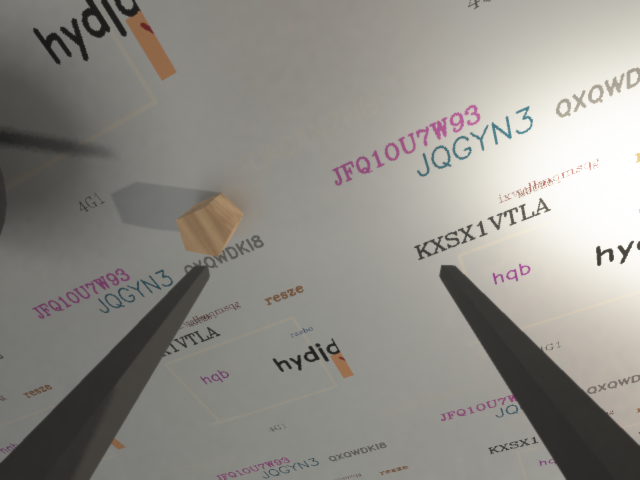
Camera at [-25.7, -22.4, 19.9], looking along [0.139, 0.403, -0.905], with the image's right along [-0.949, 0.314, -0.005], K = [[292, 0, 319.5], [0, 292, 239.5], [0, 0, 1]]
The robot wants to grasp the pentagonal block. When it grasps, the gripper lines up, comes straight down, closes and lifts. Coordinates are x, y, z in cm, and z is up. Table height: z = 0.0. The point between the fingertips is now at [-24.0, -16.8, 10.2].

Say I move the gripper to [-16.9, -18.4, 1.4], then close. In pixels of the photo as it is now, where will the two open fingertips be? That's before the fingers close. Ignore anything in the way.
[149, 210] and [281, 209]

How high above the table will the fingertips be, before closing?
1.4 cm

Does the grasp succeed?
Yes.

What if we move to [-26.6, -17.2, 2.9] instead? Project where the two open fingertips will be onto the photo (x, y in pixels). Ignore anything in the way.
[287, 188] and [437, 188]

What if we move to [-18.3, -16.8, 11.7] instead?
[54, 333] and [296, 333]

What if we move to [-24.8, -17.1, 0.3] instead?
[268, 188] and [398, 188]

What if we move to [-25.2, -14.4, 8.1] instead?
[270, 280] and [457, 280]

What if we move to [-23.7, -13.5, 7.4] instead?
[252, 296] and [422, 296]

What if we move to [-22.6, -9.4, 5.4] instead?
[269, 330] and [407, 330]

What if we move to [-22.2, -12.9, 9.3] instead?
[220, 337] and [406, 337]

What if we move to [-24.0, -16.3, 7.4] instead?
[234, 248] and [420, 248]
